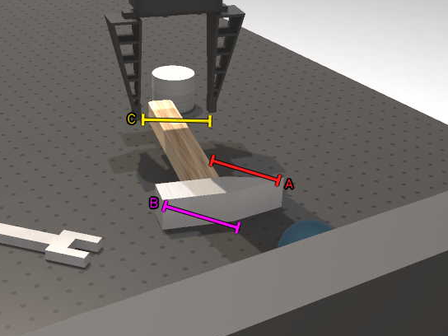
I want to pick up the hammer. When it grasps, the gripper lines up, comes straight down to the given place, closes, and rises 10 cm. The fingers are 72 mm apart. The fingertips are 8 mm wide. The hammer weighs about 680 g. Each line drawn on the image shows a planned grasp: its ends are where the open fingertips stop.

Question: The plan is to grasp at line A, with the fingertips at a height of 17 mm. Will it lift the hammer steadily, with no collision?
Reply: No.
